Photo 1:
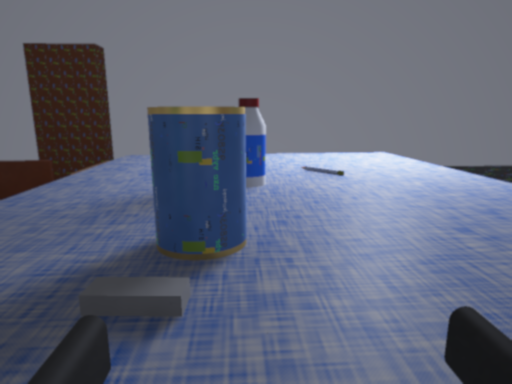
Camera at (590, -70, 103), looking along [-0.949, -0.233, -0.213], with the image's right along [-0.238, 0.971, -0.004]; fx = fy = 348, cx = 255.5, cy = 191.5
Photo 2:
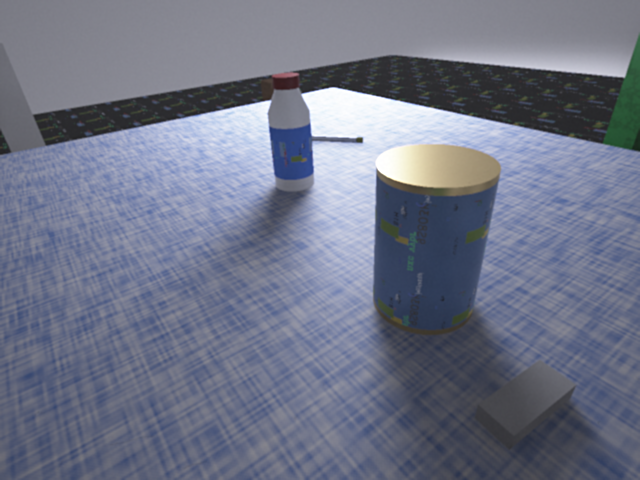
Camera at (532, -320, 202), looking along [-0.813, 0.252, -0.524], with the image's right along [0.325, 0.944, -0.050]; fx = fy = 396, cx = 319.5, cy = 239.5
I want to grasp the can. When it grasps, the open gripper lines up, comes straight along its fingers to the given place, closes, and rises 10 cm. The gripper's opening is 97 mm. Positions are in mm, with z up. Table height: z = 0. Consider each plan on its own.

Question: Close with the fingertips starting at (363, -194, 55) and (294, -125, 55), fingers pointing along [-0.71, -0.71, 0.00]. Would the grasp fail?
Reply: Yes.

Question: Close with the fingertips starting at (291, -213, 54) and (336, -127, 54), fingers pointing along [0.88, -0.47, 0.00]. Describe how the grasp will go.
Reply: It slips out as the fingers close.
